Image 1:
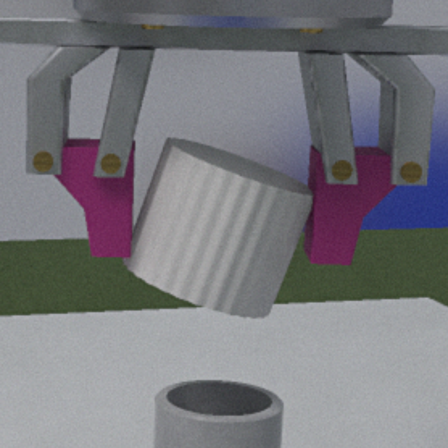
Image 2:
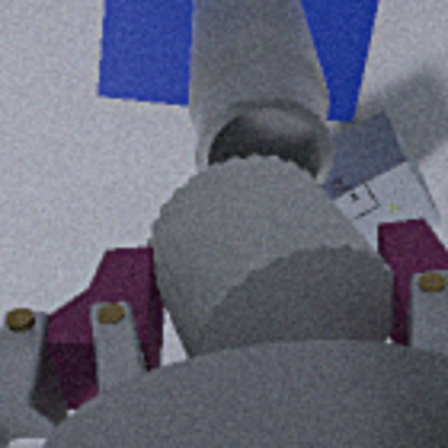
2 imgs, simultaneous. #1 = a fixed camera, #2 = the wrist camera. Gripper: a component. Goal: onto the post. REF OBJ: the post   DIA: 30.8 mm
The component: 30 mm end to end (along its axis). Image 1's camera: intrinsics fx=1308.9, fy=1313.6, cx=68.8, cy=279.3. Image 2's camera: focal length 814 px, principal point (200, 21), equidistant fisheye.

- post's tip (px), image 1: (219, 398)
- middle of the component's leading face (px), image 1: (195, 285)
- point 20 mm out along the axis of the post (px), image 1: (222, 317)
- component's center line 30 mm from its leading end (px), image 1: (241, 165)
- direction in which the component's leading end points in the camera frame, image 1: [-0.32, 0.92, 0.24]
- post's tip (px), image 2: (265, 159)
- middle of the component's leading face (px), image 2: (239, 237)
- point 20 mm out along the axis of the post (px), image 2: (271, 211)
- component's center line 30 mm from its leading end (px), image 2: (301, 335)
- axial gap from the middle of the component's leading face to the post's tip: 27.5 mm
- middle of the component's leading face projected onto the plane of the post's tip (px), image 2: (235, 163)
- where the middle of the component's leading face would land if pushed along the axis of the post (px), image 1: (191, 397)

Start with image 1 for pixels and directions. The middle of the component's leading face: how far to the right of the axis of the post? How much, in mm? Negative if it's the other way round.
-6.6

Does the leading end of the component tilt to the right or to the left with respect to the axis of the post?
left
